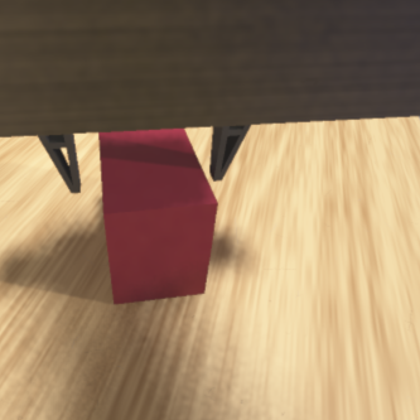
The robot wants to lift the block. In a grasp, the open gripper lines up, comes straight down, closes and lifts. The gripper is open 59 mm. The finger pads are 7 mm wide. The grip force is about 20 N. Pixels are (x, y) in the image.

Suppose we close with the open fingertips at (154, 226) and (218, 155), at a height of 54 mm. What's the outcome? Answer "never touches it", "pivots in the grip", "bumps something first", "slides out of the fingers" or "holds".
slides out of the fingers
